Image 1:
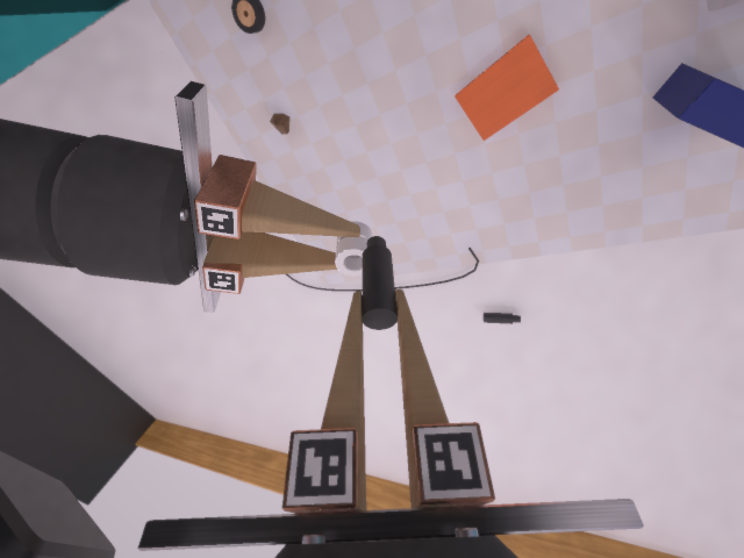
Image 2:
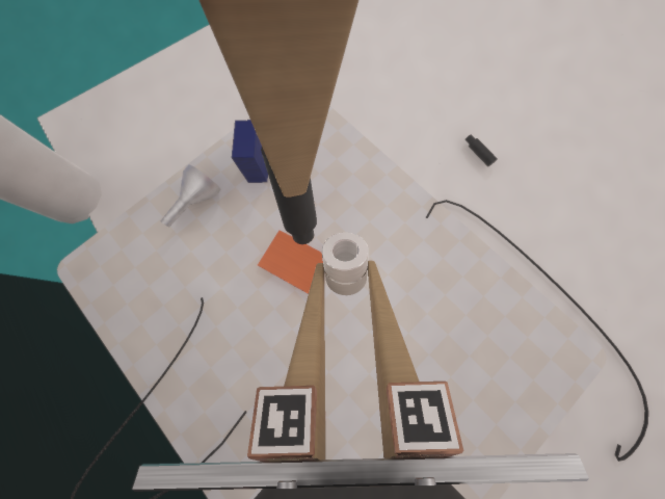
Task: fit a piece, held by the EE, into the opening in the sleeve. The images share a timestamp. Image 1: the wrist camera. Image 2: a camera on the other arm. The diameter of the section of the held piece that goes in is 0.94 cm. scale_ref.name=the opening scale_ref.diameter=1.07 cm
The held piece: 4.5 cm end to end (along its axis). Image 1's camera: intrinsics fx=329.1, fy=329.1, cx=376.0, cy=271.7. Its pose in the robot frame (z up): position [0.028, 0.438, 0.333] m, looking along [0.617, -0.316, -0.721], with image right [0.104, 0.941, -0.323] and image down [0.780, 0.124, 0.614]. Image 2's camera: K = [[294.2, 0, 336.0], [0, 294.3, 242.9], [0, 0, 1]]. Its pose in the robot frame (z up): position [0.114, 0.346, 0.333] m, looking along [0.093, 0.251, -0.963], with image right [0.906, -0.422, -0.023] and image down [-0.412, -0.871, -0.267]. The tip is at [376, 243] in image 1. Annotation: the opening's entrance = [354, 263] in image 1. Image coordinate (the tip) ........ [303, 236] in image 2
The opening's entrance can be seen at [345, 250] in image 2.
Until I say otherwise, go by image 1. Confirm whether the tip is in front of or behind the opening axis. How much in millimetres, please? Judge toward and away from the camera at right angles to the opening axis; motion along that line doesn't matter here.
15.3 mm in front
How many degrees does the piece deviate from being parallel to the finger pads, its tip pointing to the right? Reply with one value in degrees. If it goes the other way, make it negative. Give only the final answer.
0
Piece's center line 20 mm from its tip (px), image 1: [377, 273]
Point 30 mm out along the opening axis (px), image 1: [353, 309]
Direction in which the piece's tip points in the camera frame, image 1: [-0.03, -0.71, 0.70]
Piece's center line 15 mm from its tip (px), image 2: [298, 212]
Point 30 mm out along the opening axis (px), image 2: [342, 199]
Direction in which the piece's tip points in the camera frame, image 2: [0.05, 0.60, 0.80]
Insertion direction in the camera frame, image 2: [0.05, 0.60, 0.80]
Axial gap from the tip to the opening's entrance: 2.2 mm
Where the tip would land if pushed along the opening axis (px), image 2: [304, 239]
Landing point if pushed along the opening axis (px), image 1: [376, 240]
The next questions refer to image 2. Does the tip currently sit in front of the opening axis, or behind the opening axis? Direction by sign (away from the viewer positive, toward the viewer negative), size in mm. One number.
+8.7
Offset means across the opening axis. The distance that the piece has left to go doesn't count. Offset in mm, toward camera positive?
-8.7 mm
